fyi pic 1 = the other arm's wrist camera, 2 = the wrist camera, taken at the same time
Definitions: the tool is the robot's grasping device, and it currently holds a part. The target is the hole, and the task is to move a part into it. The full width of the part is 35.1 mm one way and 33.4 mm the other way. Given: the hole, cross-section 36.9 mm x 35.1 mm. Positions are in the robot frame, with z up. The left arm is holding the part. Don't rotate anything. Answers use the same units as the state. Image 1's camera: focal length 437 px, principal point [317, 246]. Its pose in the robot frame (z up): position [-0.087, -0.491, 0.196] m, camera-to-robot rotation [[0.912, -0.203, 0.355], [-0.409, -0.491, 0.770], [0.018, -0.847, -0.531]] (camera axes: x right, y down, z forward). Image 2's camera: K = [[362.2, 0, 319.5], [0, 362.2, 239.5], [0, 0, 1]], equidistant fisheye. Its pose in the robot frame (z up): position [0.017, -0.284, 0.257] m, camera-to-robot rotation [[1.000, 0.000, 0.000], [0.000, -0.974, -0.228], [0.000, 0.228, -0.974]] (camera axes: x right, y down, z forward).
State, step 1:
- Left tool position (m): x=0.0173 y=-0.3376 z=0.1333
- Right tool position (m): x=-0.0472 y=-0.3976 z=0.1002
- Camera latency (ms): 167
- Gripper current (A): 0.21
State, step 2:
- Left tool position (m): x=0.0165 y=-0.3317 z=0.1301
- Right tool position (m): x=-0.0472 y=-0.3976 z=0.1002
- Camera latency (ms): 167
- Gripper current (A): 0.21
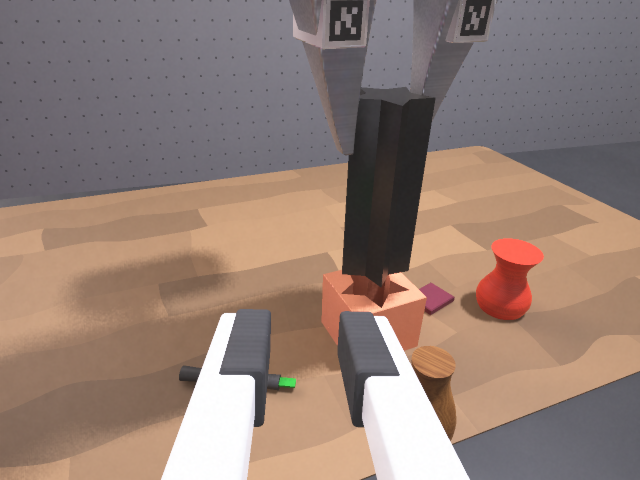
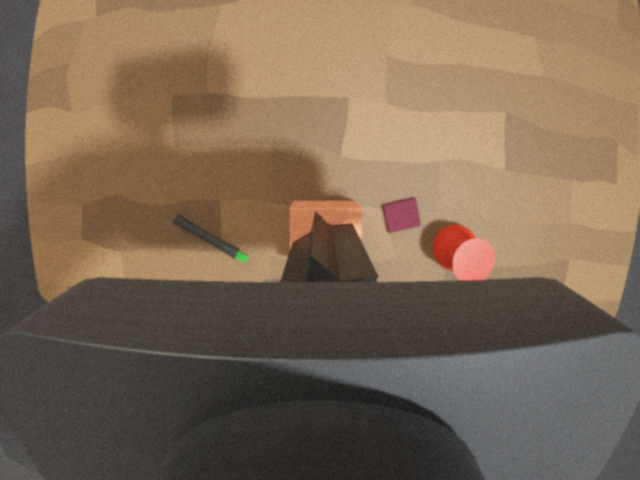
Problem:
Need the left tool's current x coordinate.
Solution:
0.0165

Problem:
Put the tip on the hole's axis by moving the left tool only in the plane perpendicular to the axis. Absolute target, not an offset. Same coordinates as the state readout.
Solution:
x=0.0166 y=-0.3336 z=0.1301

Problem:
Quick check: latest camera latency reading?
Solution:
167 ms
